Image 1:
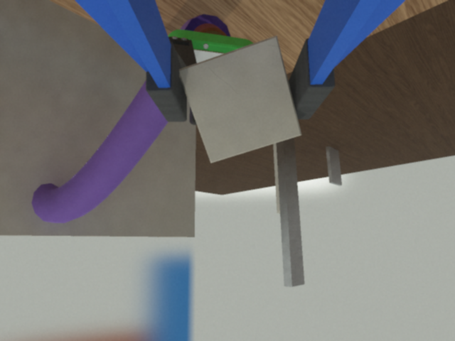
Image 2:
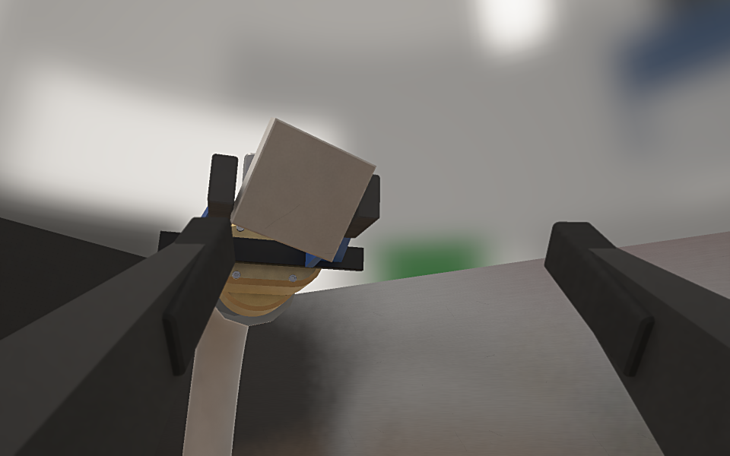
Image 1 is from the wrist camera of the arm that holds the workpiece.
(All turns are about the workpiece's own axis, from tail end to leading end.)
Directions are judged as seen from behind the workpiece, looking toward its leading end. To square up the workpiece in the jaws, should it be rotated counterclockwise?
No

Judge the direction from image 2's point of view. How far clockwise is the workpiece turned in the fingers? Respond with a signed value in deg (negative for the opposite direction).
17

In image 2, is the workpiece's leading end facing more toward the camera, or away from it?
Toward

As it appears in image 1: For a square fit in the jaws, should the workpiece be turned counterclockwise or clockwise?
Clockwise

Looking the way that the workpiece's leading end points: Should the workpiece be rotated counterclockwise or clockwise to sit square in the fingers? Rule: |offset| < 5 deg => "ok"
Clockwise
